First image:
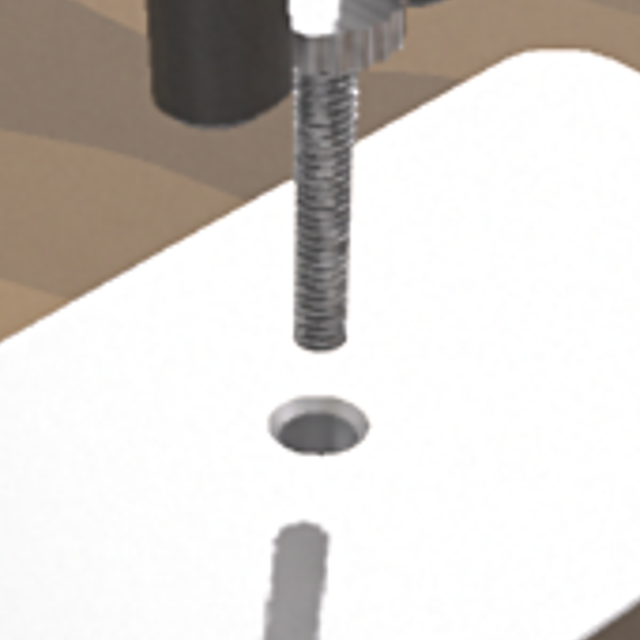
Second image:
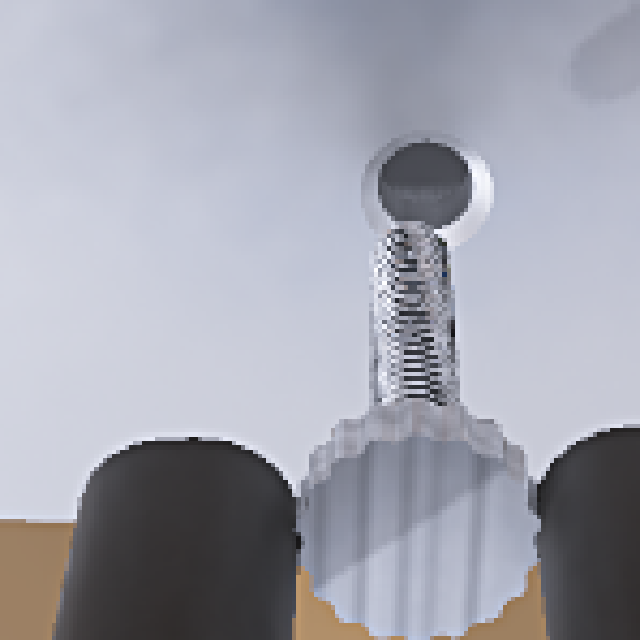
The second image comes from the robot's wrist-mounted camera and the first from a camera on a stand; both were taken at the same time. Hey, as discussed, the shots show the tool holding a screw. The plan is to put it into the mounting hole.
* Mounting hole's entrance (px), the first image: [318, 425]
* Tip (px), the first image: [320, 339]
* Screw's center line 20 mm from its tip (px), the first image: [324, 132]
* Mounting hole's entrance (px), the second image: [426, 193]
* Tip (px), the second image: [410, 255]
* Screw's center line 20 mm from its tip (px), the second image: [414, 412]
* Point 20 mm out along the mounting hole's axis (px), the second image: [432, 331]
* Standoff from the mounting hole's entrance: 7.7 mm
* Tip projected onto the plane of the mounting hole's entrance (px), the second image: [409, 207]
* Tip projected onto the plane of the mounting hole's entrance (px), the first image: [318, 414]
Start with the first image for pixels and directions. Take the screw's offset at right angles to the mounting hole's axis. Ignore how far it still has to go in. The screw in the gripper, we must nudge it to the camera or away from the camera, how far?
To the camera, 1.5 mm.
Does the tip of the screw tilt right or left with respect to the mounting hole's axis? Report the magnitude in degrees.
0.0 degrees
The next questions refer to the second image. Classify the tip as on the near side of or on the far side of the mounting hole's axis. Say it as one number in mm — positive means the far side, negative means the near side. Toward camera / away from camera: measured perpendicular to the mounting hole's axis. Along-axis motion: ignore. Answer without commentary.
0.9
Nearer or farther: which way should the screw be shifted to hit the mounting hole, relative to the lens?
Nearer
